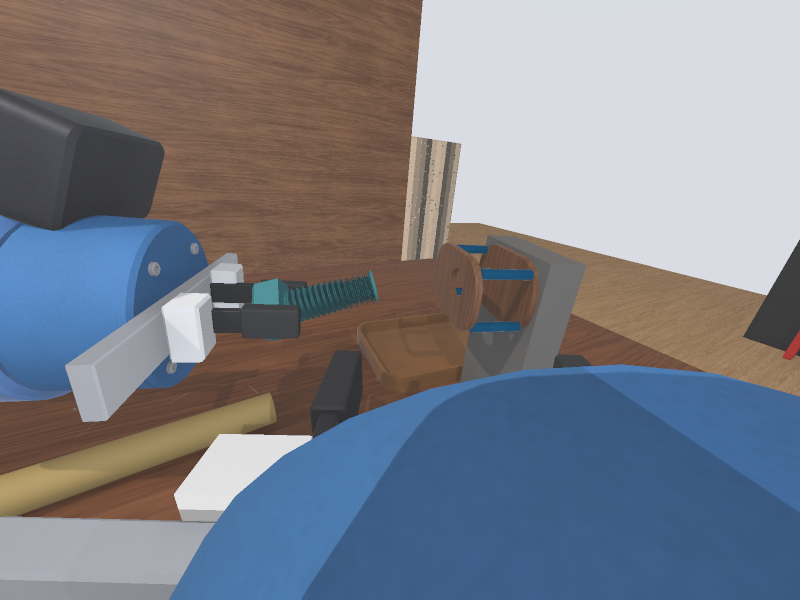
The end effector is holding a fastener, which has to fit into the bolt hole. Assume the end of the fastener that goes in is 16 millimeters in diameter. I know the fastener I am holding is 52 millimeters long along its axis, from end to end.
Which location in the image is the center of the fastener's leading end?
(374, 286)

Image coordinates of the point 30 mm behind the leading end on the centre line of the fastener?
(311, 302)

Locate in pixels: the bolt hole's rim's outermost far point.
(450, 283)

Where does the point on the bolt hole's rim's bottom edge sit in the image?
(455, 300)

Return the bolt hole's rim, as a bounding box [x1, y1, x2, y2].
[450, 267, 462, 300]

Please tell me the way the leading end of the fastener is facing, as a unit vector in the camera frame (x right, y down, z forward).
[0.96, -0.25, 0.11]

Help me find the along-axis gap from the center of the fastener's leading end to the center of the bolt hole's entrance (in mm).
42.3 mm

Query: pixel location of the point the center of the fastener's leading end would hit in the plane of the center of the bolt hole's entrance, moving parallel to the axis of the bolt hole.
(459, 286)

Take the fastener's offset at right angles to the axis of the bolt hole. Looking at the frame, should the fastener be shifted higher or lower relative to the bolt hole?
Higher

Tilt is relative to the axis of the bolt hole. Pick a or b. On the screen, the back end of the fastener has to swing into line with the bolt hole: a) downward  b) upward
b

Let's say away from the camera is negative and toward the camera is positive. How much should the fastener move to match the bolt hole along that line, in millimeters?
-4.7 mm

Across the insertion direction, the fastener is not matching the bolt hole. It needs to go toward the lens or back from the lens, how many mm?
Back from the lens, 4.7 mm.

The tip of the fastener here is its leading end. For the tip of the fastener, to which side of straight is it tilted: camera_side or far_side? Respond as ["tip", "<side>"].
["tip", "camera_side"]
